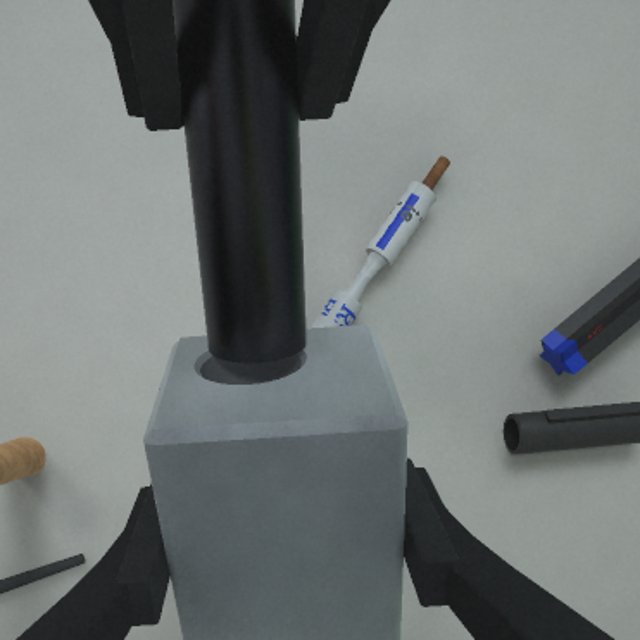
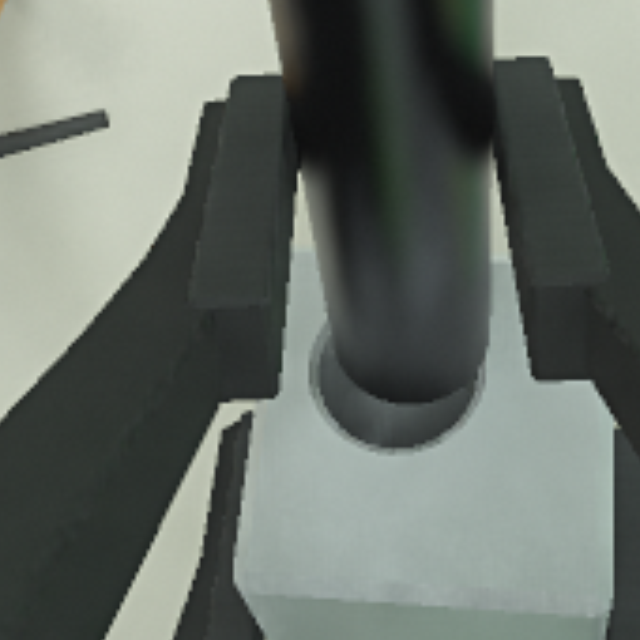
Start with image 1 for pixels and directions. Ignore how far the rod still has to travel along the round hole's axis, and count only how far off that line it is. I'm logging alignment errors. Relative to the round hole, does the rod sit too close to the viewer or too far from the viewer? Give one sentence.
It sits too far from the viewer.
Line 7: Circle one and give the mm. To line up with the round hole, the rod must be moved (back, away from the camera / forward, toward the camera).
Forward, toward the camera, 4 mm
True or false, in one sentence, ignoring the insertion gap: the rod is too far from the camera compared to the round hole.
True, it is too far from the camera.
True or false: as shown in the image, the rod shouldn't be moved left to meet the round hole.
False
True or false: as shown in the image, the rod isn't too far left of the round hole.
True
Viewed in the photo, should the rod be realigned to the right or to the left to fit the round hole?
Left
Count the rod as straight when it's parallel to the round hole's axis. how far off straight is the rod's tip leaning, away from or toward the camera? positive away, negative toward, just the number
-2°
